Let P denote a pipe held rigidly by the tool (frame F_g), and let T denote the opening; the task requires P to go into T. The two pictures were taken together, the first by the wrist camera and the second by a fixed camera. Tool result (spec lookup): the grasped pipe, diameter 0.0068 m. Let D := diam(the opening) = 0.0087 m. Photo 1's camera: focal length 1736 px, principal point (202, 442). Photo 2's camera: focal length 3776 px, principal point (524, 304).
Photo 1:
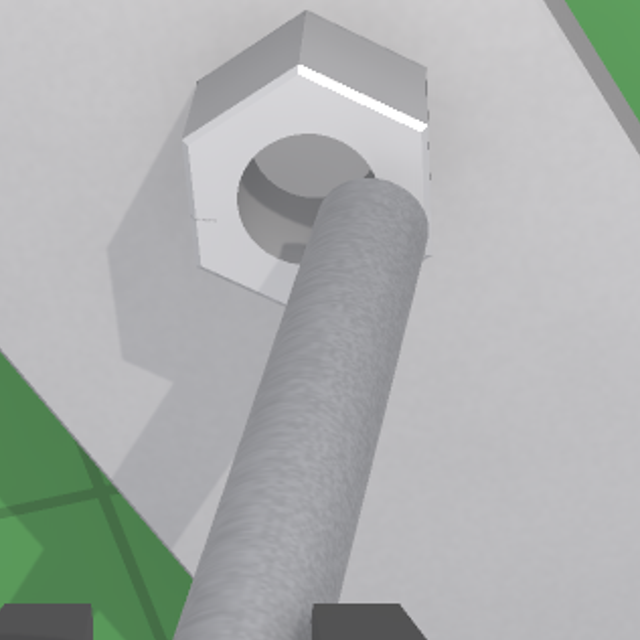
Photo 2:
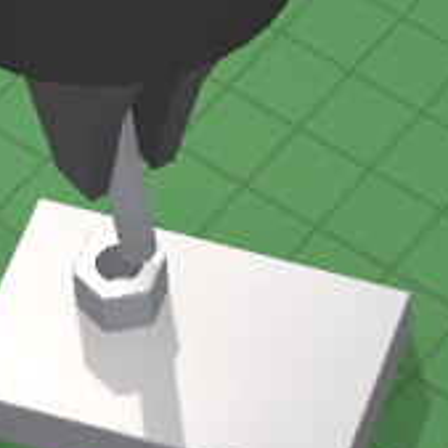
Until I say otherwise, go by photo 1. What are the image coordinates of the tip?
(372, 226)

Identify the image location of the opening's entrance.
(308, 200)

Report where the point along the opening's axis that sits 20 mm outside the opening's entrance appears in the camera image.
(291, 361)

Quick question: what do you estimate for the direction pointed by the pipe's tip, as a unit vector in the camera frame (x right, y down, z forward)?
[0.23, -0.63, 0.74]

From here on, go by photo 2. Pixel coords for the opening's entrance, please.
(119, 263)

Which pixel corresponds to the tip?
(138, 247)

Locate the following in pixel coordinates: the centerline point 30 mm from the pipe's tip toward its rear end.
(123, 172)

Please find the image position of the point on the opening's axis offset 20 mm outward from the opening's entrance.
(112, 195)

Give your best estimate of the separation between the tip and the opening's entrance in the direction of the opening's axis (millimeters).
2.2 mm

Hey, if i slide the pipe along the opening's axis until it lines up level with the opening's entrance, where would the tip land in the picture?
(139, 254)

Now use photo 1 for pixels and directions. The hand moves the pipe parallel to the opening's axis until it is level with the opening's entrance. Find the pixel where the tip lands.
(372, 211)

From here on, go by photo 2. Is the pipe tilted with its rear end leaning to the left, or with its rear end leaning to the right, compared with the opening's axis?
left

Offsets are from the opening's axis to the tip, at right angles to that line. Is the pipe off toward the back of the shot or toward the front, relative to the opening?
Toward the back

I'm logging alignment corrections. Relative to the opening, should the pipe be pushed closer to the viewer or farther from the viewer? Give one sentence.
It should be pushed closer to the viewer.

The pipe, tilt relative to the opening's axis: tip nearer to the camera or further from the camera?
further

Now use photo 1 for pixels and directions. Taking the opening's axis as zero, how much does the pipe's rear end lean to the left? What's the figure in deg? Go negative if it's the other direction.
8

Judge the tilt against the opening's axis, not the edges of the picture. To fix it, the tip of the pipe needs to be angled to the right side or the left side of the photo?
It needs to be angled to the left side.
